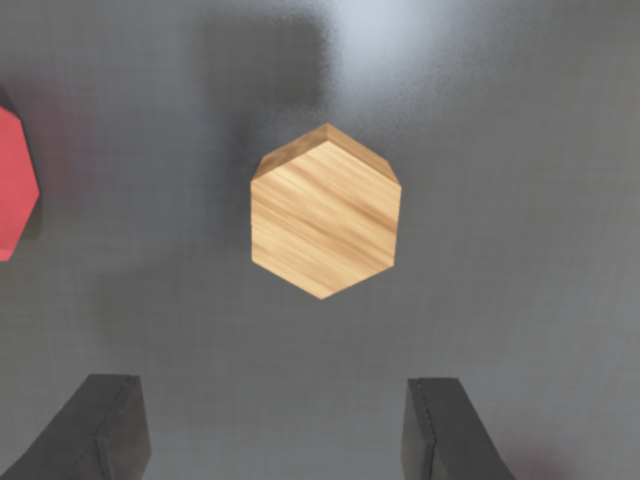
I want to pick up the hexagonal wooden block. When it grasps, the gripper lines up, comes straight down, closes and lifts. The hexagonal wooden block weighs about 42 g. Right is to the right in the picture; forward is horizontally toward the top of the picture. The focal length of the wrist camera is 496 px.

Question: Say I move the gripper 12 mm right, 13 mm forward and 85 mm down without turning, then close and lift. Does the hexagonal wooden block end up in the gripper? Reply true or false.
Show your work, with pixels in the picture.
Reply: Open fingertips: [246, 233] and [403, 235]
Their height above the table: 8 mm
Way in: clear.
The fingers overlap it by 28 mm from their tips.
Width at the pads: 47 mm
Once gripped, the pads press on it head-on.
Weight: about 42 g
Center of mass: [324, 207], 15 mm horizontally from the middle of where it's gripped
The pads can hold that.
Answer: true

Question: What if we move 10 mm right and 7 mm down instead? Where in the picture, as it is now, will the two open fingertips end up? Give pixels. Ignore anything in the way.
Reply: [195, 396] and [438, 398]

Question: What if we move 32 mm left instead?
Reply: [13, 415] and [270, 417]

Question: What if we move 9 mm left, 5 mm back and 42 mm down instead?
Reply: [163, 335] and [354, 337]

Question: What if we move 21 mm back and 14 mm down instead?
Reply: [172, 438] and [391, 440]
